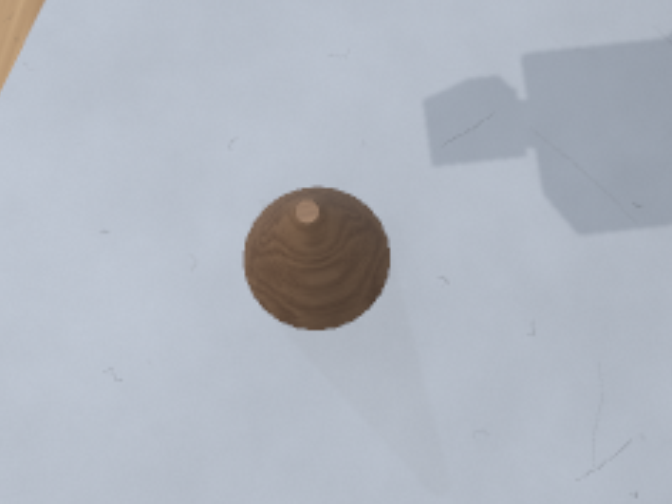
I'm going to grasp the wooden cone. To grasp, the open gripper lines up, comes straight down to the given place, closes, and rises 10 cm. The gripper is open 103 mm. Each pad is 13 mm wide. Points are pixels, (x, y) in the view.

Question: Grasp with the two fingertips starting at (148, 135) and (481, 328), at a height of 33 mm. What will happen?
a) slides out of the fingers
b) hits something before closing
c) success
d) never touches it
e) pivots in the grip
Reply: c
